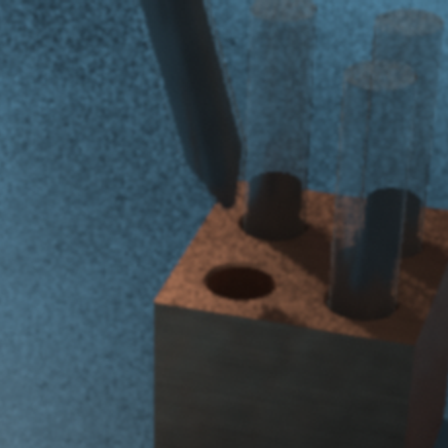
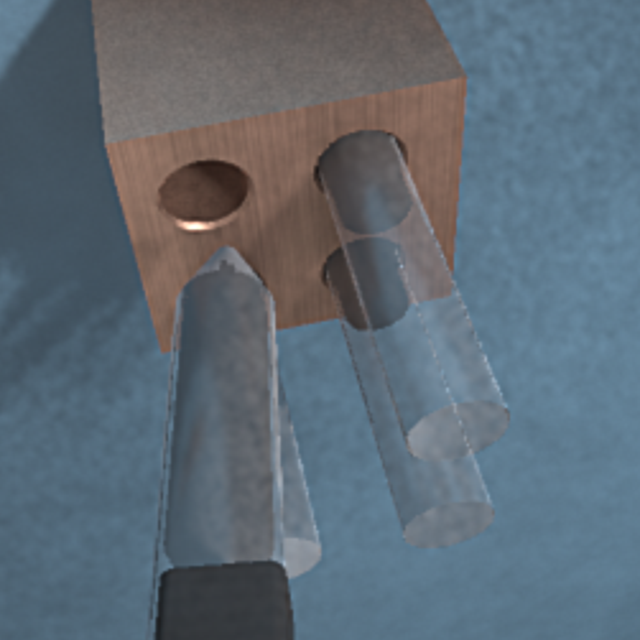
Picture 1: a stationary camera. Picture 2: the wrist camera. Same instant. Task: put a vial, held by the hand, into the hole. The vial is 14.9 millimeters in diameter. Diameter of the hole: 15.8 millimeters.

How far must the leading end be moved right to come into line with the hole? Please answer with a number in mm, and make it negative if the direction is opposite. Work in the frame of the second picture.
-1.5
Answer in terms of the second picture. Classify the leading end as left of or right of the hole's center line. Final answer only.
Right
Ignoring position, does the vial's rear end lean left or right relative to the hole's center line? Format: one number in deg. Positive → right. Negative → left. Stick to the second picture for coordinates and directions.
-8
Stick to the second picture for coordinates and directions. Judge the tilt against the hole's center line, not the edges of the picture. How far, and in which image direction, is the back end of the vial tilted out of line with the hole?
8° to the left
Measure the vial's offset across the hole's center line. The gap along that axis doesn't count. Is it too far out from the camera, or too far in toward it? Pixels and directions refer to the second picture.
Too far in toward the camera, 3.7 mm.
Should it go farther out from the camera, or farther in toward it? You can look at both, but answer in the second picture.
Farther out from the camera, 3.7 mm.
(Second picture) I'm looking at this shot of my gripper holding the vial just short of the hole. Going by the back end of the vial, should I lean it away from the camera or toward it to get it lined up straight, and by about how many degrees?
Away from the camera, 13°
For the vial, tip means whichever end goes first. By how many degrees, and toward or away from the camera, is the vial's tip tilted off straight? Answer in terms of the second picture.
13 degrees, away from the camera.
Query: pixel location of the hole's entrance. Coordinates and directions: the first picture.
(241, 280)
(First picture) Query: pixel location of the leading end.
(229, 207)
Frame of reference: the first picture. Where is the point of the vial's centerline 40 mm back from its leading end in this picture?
(185, 51)
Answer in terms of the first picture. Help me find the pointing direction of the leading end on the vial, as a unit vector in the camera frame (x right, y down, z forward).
[0.30, 0.73, 0.61]
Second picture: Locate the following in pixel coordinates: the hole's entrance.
(205, 195)
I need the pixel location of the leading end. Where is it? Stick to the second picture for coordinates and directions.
(226, 255)
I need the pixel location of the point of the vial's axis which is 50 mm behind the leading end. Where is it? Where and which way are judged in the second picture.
(220, 508)
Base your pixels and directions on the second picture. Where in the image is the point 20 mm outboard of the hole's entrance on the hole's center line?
(222, 281)
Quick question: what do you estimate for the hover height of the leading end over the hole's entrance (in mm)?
17.9 mm
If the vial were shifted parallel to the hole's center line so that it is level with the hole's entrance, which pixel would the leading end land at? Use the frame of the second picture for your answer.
(210, 179)
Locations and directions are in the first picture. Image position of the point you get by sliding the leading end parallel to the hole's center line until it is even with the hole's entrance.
(227, 275)
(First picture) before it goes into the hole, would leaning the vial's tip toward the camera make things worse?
no
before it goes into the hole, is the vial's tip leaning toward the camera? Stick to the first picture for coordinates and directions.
no
